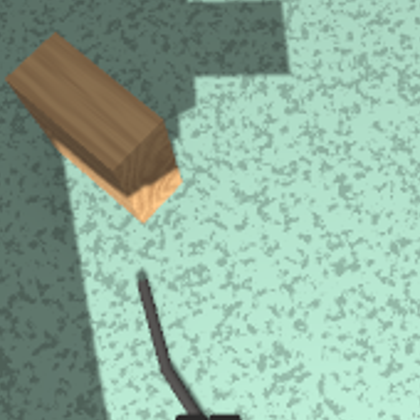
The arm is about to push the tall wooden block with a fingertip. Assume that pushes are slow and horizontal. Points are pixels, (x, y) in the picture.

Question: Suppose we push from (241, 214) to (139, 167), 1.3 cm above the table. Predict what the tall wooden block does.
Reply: It slides along with almost no turn.
